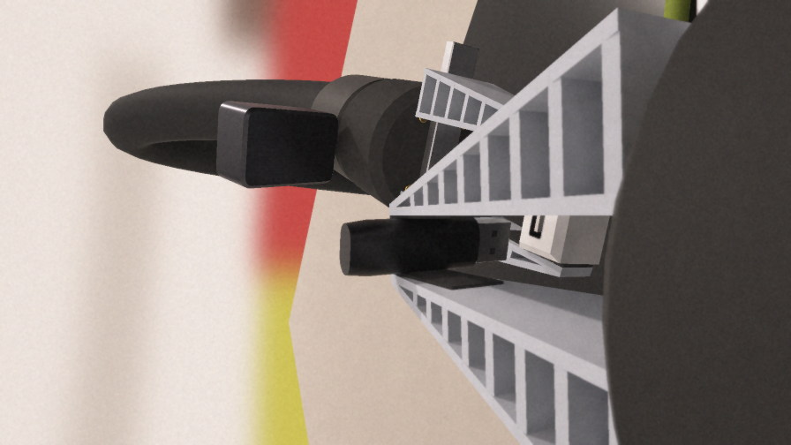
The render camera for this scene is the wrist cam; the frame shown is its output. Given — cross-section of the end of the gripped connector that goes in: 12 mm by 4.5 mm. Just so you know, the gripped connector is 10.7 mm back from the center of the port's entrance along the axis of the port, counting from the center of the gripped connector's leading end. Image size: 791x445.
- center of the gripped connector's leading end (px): [504, 239]
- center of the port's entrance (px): [538, 216]
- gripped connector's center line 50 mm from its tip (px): [344, 249]
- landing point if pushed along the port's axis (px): [532, 240]
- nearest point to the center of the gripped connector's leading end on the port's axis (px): [510, 214]

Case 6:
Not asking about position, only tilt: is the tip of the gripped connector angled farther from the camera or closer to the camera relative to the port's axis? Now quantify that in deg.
closer, 1°

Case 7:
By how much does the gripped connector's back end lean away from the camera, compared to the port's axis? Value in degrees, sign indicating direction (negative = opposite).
1

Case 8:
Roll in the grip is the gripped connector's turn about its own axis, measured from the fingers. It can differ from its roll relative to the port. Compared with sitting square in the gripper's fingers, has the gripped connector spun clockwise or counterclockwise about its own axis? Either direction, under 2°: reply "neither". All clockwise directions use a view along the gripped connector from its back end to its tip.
clockwise

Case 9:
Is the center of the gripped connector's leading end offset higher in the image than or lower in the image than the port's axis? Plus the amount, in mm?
lower, 7.4 mm

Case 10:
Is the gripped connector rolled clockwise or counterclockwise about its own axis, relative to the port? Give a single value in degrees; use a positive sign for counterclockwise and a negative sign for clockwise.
-2

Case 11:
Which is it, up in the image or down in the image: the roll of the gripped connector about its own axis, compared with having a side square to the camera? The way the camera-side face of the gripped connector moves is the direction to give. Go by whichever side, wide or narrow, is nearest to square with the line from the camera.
down
